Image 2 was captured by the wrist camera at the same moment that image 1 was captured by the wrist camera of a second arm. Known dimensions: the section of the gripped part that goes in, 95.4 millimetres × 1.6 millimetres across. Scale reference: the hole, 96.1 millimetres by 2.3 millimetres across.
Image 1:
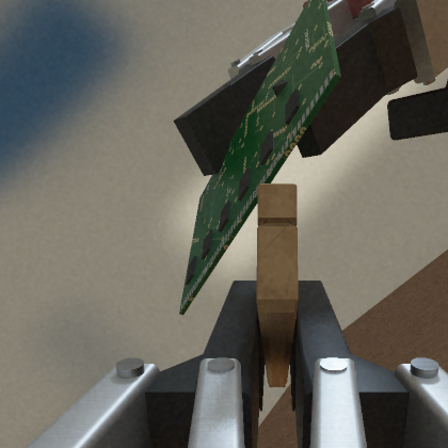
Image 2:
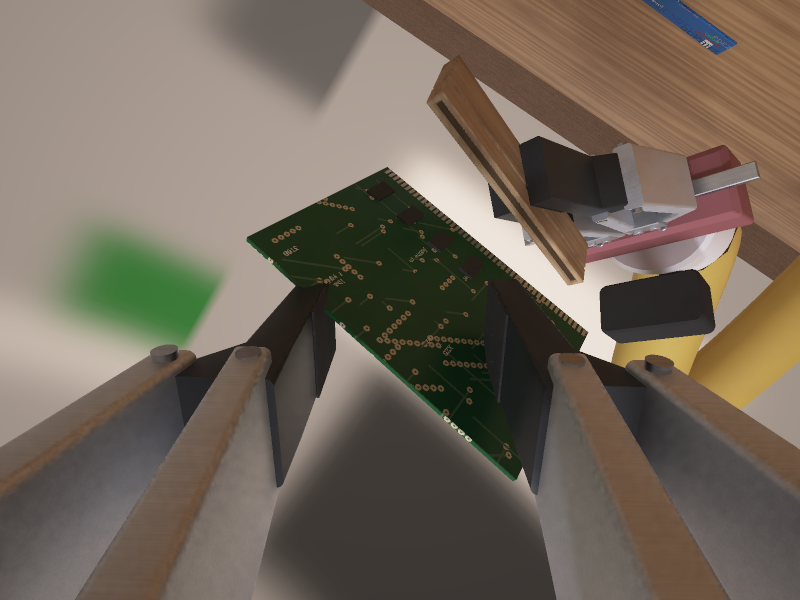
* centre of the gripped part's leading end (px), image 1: (242,221)
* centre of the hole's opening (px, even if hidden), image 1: (277,279)
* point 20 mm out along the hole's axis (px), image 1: (277,214)
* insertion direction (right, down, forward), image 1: [0.00, 0.96, -0.27]
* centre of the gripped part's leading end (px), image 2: (483,247)
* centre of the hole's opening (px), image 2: (515,205)
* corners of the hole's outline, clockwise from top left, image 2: (438,109), (444,106), (574,278), (568,279)
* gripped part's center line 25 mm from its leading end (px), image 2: (451,278)
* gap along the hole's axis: 18 mm
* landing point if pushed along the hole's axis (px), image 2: (492,213)
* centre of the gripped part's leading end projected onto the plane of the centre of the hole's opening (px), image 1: (241,279)

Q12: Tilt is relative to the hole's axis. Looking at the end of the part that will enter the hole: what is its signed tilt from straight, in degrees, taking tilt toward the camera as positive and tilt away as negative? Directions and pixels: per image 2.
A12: -19.4°

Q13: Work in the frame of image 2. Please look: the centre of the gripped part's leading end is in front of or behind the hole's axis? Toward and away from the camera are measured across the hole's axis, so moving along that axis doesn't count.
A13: behind

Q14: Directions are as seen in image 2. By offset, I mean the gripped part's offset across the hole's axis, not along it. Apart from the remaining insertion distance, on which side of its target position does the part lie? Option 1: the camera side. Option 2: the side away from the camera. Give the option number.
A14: 2

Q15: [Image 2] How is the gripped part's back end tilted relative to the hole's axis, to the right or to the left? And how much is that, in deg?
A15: 16.5° left

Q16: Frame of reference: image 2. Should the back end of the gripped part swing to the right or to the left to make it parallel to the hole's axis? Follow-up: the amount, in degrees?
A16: 16.5° right

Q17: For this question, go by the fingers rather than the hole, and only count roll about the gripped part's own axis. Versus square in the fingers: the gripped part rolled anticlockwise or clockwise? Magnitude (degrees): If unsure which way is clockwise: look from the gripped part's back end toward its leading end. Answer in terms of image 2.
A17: 26.9° clockwise

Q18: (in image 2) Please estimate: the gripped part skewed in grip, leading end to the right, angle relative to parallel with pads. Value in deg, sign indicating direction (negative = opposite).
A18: 31.3

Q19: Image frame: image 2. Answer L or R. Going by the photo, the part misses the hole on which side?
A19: L

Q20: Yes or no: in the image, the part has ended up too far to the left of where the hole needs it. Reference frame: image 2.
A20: Yes

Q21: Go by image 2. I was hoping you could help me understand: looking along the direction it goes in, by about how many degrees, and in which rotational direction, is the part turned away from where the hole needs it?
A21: 30.2° counterclockwise

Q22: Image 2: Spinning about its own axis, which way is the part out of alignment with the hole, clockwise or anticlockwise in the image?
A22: It's out anticlockwise.

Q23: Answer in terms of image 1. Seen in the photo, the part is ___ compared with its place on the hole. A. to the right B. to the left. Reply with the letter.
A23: B
